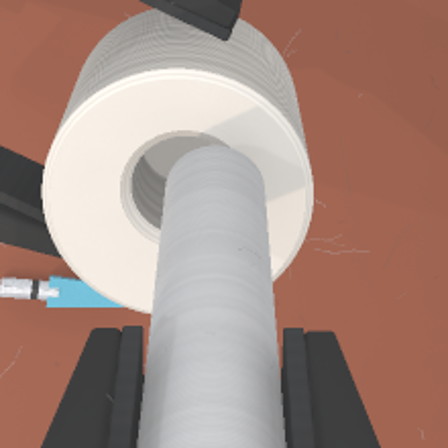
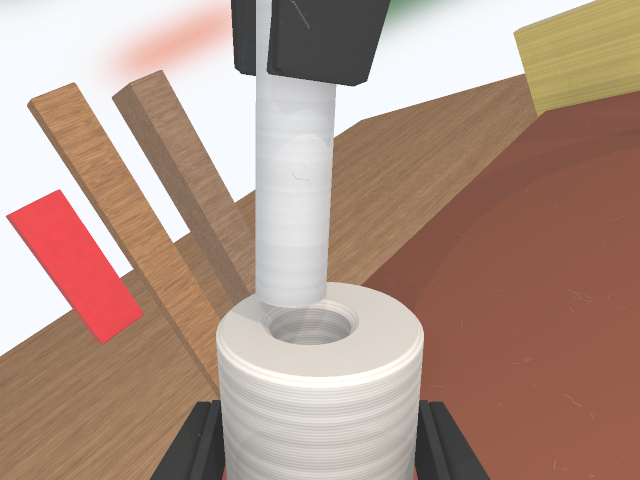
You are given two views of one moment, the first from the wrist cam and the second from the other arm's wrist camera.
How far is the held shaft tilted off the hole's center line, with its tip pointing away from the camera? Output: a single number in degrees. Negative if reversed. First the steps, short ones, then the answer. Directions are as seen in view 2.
If it were straight, the held shaft would be seen about 65° from end-on
It's seen about 66° from end-on
Its back end leans 66 - 65 = 1° away from the camera, so its tip points toward the camera
Answer: -1
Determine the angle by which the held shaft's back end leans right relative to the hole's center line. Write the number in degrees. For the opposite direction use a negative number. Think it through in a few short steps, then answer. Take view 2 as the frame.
Tip at (290, 292)
30 mm back along its center line: (294, 156)
If it were straight, that would be at (287, 156)
The difference has a component of 6.4 px right
At about 4.95 px/mm, that's 6.4 / 4.95 = 1.3 mm
Its back end leans asin(1.3 / 30) = 2° that way, so its tip points left
Answer: 2
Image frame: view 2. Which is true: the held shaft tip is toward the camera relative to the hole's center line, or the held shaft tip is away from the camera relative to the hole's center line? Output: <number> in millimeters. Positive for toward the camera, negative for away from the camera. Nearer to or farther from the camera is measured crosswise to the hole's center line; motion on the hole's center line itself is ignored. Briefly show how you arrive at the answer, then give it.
View 2: tip at (290, 292), hole at (310, 319)
View 1: tip at (215, 190), hole at (185, 191)
Let g be the gap along the axis, d the offset away from view 2's camera, and s the offset to the right in view 2
s ≈ -4.2 mm
In view 2 it looks 6.0 mm out along the axis: 0.88 g + 0.47 d + 0.01 s = 6.0
In view 1 it looks 4.6 mm across the axis (right is positive): 0.95 d - 0.31 s = 4.6
Solving: g = 5.0 mm, d = 3.5 mm
Answer: -3.5
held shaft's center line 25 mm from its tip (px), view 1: (213, 283)
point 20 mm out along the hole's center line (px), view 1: (180, 254)
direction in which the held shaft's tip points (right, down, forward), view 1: [0.00, -0.29, 0.96]
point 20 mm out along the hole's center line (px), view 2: (309, 232)
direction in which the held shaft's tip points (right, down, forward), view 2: [-0.04, 0.95, 0.31]
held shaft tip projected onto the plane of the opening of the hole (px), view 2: (291, 312)
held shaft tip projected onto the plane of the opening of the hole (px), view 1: (215, 176)
